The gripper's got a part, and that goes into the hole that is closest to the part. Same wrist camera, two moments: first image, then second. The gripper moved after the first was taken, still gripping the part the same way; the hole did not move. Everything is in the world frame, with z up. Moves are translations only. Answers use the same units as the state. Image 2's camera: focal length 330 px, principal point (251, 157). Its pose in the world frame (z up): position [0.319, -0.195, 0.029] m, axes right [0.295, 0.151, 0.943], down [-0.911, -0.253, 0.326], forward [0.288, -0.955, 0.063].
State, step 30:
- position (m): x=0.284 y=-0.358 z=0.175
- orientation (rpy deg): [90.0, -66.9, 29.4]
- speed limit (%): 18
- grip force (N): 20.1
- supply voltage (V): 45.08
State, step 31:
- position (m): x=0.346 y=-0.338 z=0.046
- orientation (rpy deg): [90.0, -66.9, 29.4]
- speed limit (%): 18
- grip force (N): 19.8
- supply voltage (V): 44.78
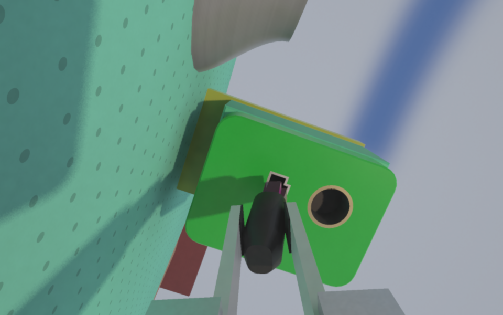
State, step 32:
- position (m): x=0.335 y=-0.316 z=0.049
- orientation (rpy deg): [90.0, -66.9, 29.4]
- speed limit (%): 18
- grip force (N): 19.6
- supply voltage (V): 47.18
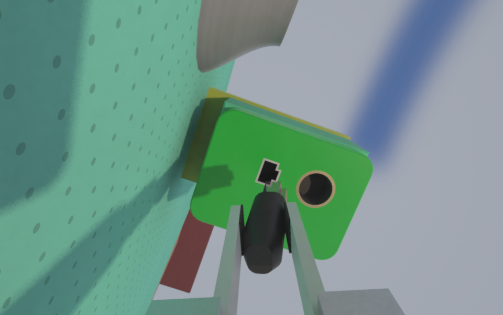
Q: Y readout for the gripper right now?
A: -0.316 m

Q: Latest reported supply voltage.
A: 47.18 V
